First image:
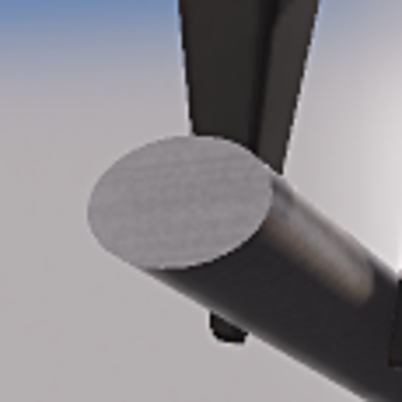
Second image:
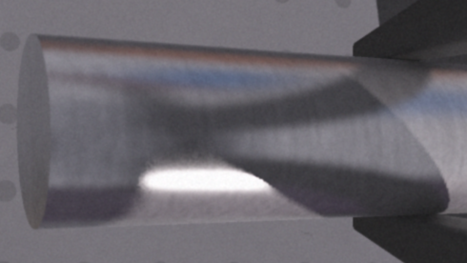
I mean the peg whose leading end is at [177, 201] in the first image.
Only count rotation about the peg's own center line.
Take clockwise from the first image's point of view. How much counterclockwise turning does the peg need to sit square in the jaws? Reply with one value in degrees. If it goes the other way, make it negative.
-12

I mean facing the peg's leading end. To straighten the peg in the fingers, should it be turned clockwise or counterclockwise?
Clockwise

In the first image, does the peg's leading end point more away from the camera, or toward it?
Toward

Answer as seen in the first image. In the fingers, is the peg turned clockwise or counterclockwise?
Counterclockwise
